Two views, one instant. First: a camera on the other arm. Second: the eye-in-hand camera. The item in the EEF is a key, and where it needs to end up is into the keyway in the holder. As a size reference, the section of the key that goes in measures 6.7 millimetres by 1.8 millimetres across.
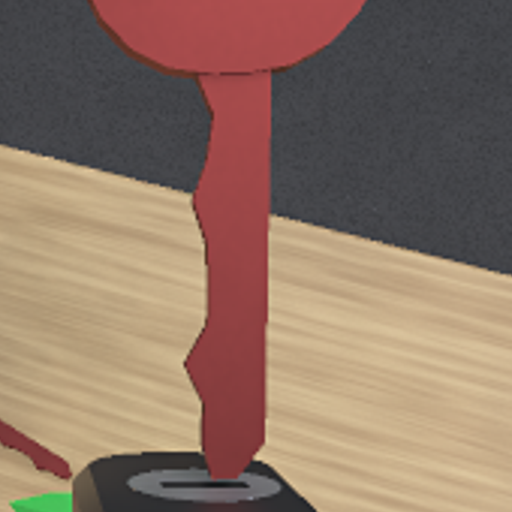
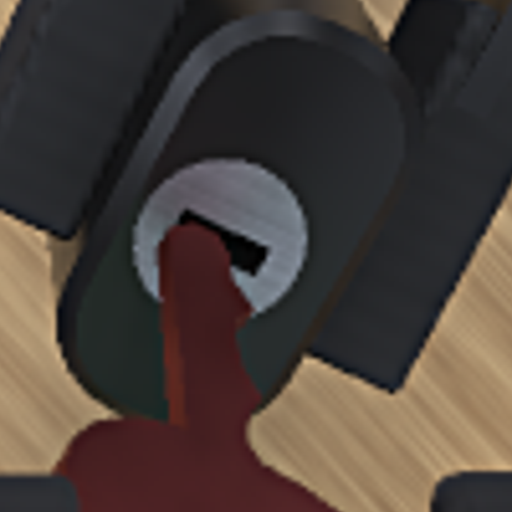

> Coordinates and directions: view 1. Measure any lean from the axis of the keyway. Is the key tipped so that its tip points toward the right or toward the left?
Its tip points toward the right.

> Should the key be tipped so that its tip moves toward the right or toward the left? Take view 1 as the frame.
Its tip should move toward the left.

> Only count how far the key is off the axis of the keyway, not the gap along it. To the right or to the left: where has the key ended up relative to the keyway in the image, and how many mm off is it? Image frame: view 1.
To the right, 1.5 mm

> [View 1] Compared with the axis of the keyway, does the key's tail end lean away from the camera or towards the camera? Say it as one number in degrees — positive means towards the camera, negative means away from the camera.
-6

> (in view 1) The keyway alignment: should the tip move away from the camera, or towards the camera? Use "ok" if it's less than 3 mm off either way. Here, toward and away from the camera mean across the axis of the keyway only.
ok
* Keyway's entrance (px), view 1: x=204, y=484
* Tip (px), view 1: x=222, y=478
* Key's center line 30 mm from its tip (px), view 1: x=226, y=103
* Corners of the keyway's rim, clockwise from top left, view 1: x=158, y=481, x=244, y=481, x=250, y=487, x=162, y=487
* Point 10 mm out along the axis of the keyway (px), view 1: x=209, y=364
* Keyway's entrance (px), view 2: x=220, y=242
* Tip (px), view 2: x=200, y=238
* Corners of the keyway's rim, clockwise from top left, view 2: x=184, y=207, x=271, y=249, x=255, y=277, x=168, y=236
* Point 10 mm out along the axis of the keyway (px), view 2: x=233, y=292
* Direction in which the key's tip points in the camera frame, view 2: [0.02, -0.56, 0.83]
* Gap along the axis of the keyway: 0.5 mm
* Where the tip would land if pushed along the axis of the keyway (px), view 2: x=199, y=236
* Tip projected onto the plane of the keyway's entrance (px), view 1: x=222, y=484
